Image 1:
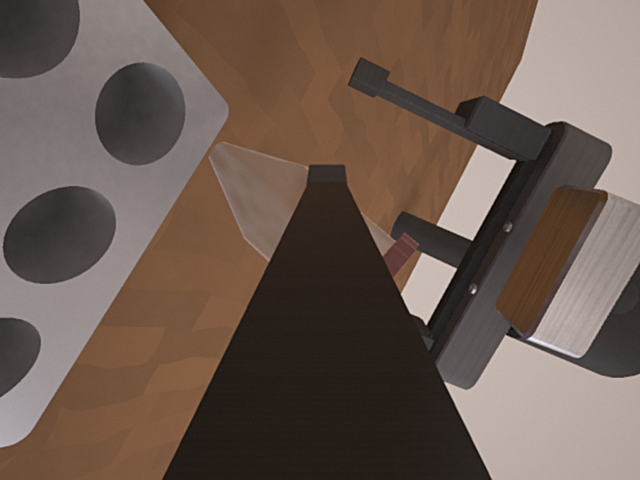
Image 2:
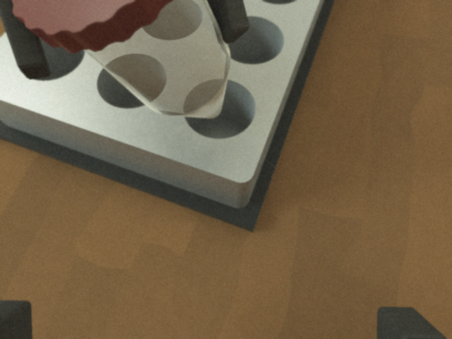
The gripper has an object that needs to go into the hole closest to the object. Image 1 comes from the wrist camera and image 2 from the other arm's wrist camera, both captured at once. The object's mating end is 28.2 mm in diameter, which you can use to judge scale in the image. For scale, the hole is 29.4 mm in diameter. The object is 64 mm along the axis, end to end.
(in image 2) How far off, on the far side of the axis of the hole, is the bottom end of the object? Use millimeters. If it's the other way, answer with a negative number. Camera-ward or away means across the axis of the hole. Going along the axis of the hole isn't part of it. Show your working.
Image 2: leading end at (212, 109), hole at (219, 107)
Image 1: leading end at (218, 151), hole at (144, 116)
Let g be the gap along the axis, d the offset away from image 2's camera, and s the offset to the right in image 2
s ≈ -2.8 mm
In image 2 it looks -0.4 mm out along the axis: 0.58 g + 0.81 d + 0.01 s = -0.4
In image 1 it looks 21.5 mm out along the axis: 0.64 g - 0.75 d - 0.14 s = 21.5
Solving: g = 17.6 mm, d = -13.1 mm
Answer: -13.1
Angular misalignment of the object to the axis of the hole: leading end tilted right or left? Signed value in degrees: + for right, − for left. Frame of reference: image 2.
17
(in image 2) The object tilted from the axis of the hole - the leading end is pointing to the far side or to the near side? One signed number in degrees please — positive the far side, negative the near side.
7
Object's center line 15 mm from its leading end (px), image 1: (253, 182)
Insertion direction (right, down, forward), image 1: [-0.84, -0.42, 0.35]
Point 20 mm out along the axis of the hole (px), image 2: (218, 74)
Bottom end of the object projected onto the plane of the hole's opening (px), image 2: (213, 135)
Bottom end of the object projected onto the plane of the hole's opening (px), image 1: (177, 132)
